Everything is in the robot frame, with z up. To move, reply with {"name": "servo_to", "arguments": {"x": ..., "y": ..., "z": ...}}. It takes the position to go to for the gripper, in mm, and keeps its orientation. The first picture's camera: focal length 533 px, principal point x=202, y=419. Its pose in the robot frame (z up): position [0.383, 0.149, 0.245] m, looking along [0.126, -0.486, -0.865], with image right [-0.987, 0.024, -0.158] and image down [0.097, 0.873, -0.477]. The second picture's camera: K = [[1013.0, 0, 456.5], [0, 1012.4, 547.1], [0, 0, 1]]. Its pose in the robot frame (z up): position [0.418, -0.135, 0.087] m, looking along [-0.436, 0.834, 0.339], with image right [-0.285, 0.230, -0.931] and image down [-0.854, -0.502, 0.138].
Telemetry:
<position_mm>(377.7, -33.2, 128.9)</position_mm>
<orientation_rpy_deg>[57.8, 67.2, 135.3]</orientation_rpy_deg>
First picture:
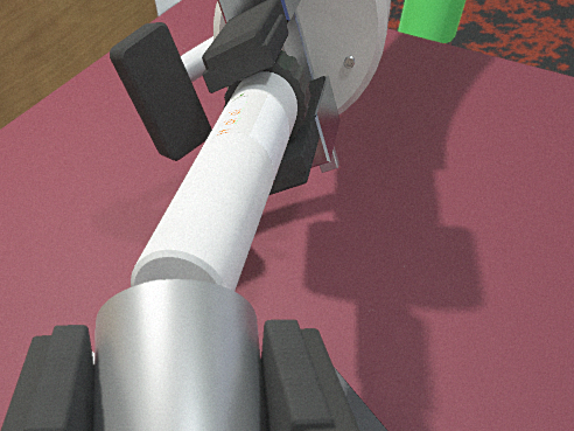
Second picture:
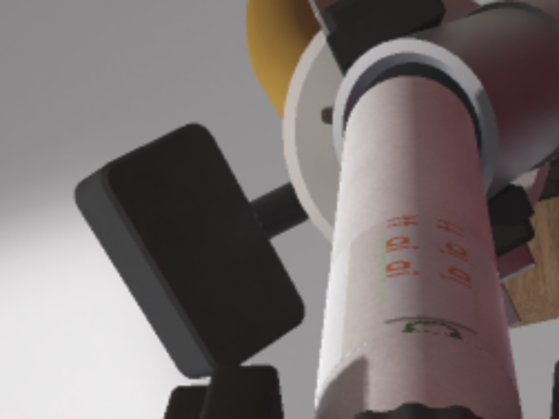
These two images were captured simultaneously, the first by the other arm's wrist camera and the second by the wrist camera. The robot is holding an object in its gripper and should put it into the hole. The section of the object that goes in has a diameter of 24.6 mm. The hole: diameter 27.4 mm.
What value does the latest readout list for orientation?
[57.8, 67.2, 135.3]

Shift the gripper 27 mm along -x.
{"name": "servo_to", "arguments": {"x": 350.7, "y": -33.2, "z": 128.9}}

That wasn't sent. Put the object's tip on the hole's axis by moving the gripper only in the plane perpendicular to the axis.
{"name": "servo_to", "arguments": {"x": 377.4, "y": -32.6, "z": 133.3}}
